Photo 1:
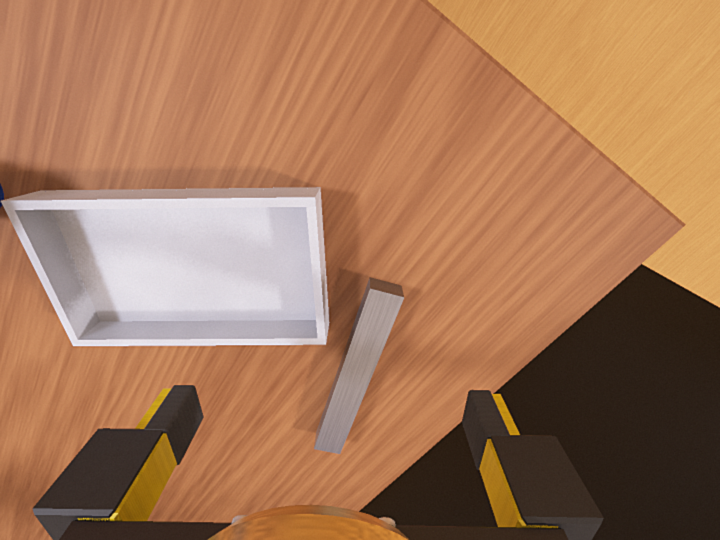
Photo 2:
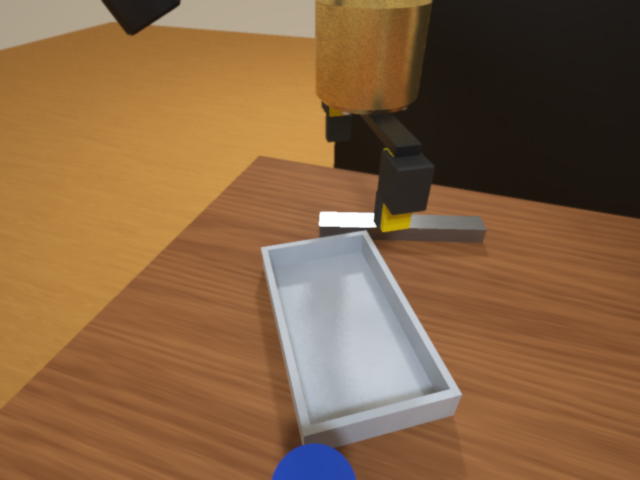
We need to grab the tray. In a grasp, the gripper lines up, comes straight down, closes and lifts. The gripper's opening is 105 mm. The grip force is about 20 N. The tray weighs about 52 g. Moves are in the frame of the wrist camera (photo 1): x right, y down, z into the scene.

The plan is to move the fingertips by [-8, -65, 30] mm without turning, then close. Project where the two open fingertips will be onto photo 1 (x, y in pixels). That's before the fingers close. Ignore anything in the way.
[212, 244] and [428, 248]

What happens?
It's held firmly, and lifts cleanly.

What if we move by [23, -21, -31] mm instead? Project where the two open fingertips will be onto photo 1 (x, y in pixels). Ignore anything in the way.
[226, 371] and [570, 377]

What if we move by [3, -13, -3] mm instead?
[204, 372] and [475, 377]

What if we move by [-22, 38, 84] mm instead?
[229, 407] and [389, 410]

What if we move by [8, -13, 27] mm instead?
[244, 351] and [463, 355]
